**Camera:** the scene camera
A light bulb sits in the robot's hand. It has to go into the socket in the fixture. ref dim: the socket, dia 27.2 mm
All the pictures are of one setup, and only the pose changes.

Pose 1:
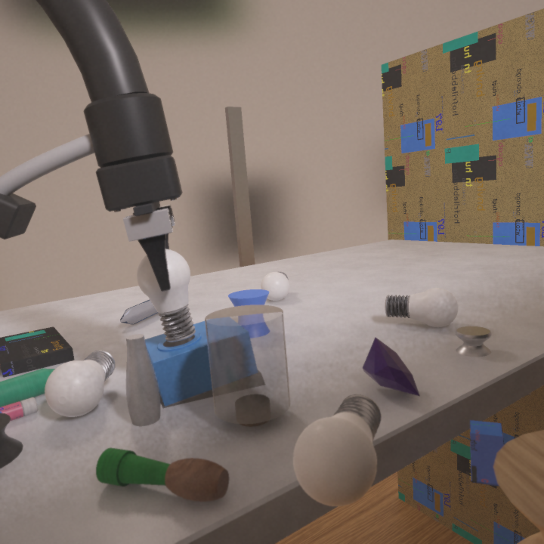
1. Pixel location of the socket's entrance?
[179, 340]

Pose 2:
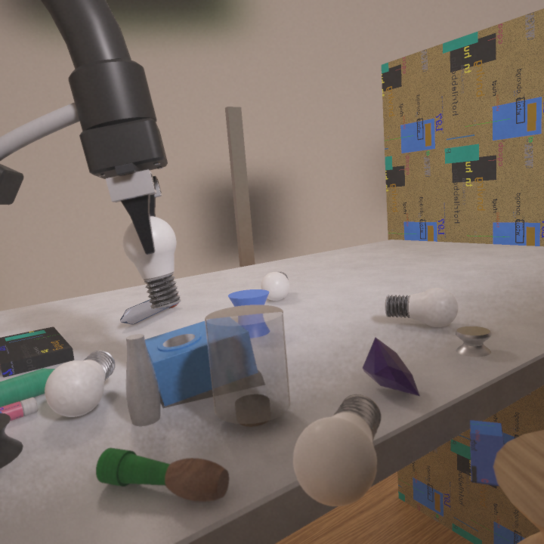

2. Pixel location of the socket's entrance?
[179, 340]

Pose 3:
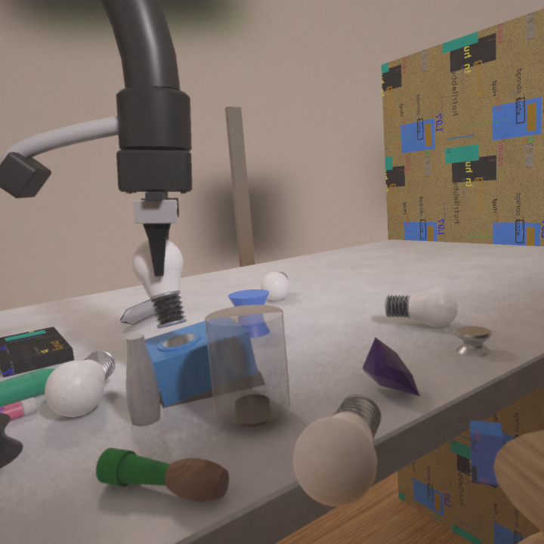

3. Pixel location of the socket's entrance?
[179, 340]

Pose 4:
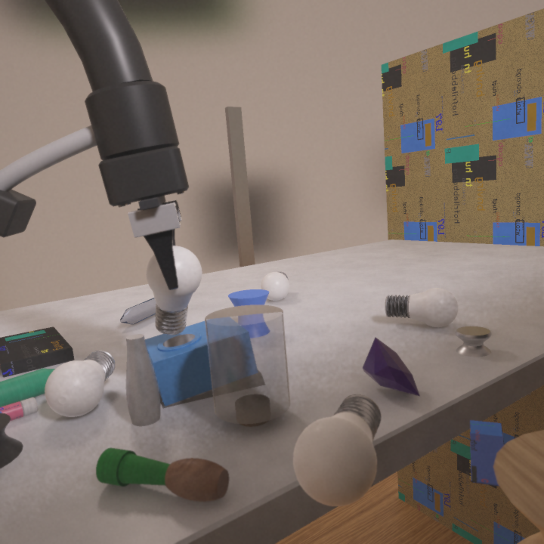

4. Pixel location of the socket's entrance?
[179, 340]

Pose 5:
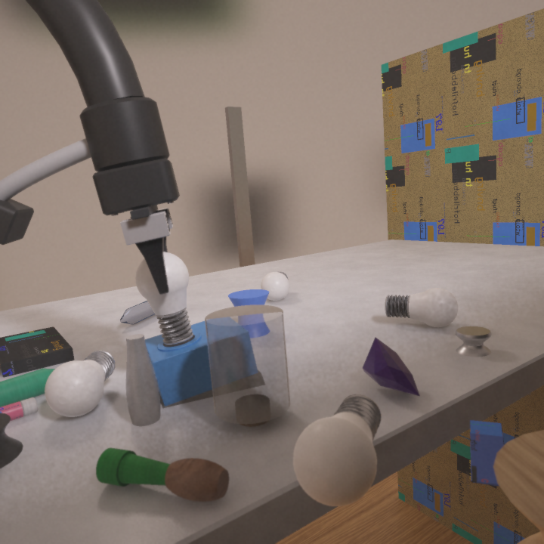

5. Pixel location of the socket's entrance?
[179, 340]

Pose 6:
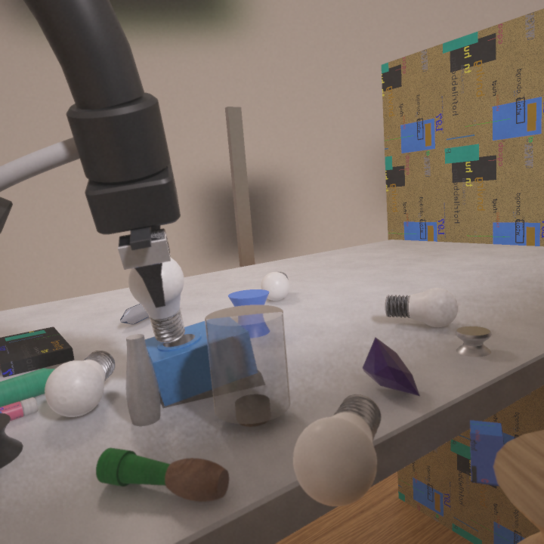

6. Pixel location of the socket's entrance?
[179, 340]

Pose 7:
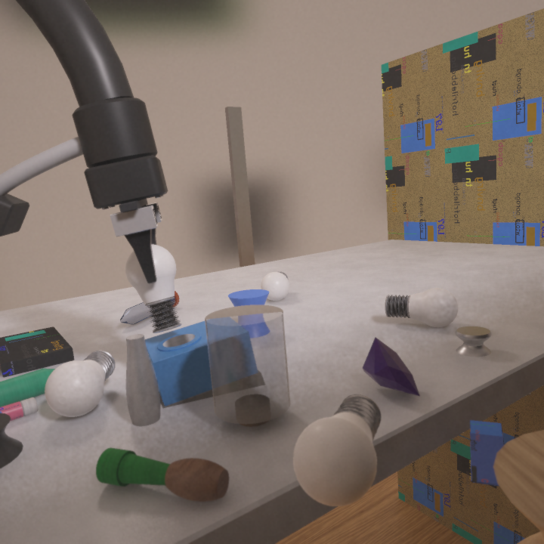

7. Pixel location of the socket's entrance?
[179, 340]

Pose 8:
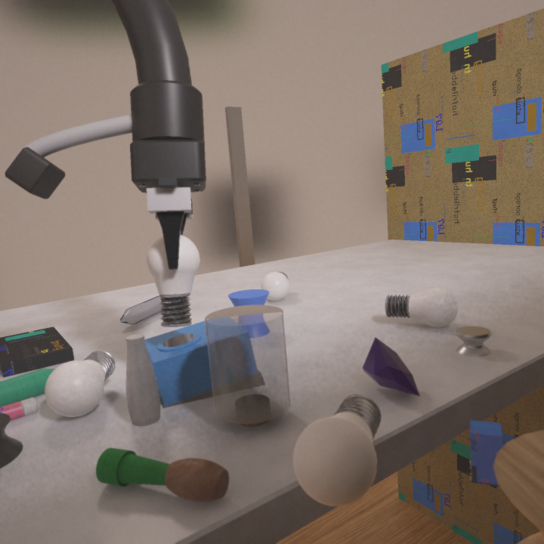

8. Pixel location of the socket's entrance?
[179, 340]
